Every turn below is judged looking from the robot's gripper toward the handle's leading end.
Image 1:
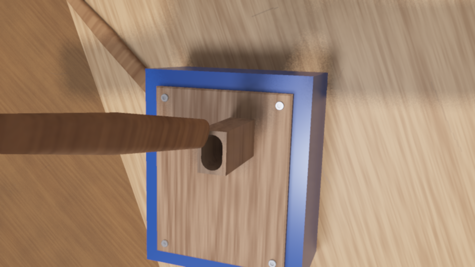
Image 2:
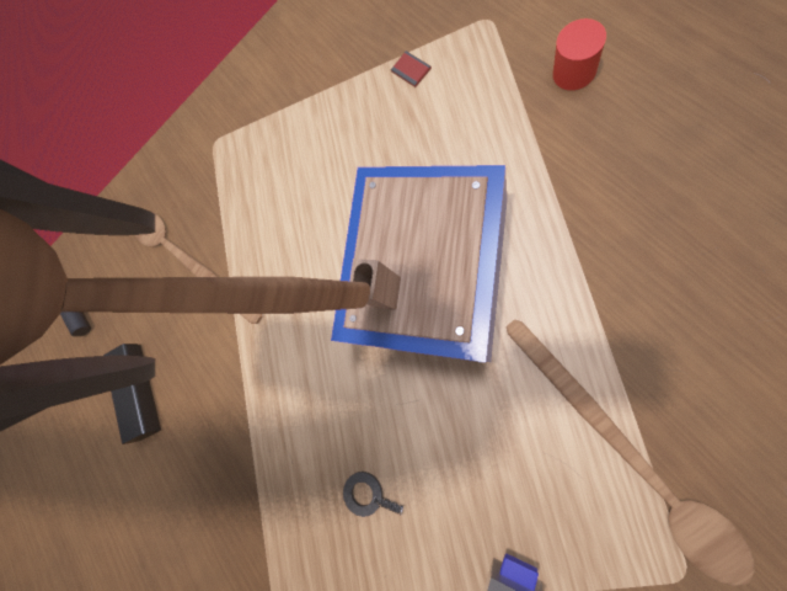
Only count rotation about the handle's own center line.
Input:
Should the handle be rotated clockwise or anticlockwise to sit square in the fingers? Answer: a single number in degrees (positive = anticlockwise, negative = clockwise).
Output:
16
